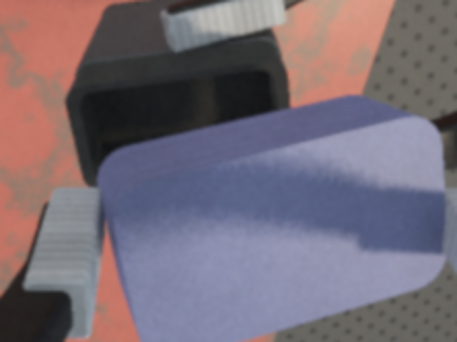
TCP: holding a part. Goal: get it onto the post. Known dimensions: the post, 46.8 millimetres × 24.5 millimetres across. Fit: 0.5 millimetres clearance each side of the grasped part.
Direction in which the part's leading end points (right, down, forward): [-0.26, -0.29, 0.92]
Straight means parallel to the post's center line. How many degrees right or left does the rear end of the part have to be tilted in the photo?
14.6° left.
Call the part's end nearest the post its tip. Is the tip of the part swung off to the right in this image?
No.
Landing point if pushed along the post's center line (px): (240, 132)
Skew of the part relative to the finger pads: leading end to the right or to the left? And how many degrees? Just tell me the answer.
Left, 11.6 degrees
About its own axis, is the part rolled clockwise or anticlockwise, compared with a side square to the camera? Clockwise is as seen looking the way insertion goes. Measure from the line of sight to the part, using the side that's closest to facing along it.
Clockwise
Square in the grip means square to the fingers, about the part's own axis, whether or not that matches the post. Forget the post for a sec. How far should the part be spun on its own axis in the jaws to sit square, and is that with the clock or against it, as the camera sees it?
10.9 degrees with the clock
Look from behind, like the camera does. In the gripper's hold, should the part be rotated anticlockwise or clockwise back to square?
It should be rotated clockwise by 10.9 degrees.
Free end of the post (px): (182, 129)
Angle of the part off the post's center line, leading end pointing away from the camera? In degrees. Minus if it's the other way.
8.4
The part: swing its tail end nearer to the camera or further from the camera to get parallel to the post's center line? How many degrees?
Further, 8.4 degrees
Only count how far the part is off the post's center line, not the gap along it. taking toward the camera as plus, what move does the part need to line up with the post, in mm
+2 mm
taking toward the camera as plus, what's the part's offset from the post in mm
-2 mm
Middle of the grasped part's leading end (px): (251, 198)
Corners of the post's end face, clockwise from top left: (61, 88), (287, 59), (295, 166), (85, 193)
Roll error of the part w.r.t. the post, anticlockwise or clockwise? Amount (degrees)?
Anticlockwise, 0.9 degrees
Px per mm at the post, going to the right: 4.7
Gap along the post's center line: 30 mm
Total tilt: 16.8 degrees
